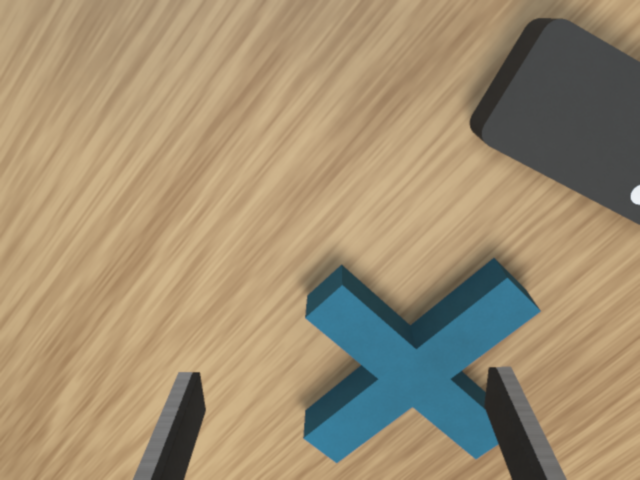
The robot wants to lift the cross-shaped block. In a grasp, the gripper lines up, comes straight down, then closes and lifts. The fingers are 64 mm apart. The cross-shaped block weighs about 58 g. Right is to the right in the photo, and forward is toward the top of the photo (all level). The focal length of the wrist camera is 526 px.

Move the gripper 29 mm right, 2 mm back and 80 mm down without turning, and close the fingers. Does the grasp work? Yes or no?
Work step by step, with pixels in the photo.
Open fingertips: (330, 252) and (505, 248)
Their height above the table: 11 mm
Way in: clear.
Between the pads: nothing. They close 3 mm to the side of it.
Answer: No
